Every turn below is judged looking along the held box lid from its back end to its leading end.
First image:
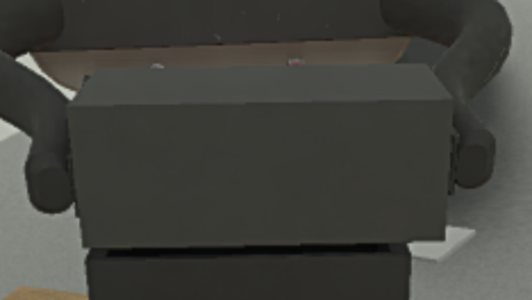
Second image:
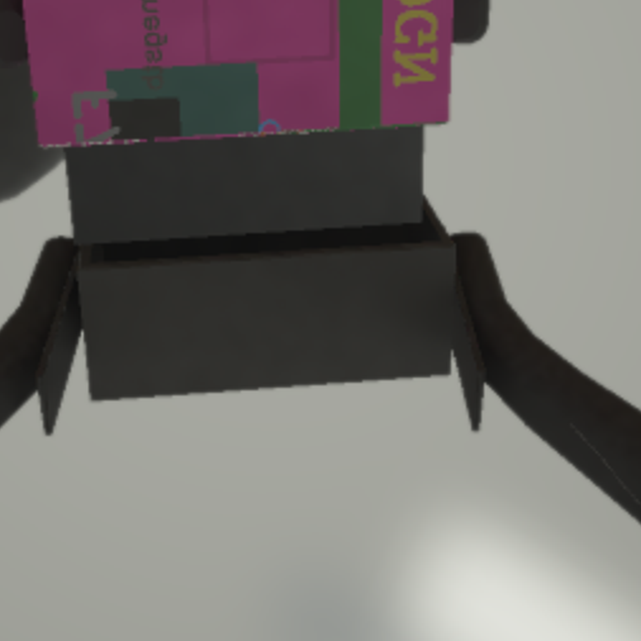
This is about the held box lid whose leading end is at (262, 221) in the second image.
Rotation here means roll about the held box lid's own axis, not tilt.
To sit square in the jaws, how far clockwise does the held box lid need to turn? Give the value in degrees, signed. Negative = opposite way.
-5.9
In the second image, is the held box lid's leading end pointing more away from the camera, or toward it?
toward
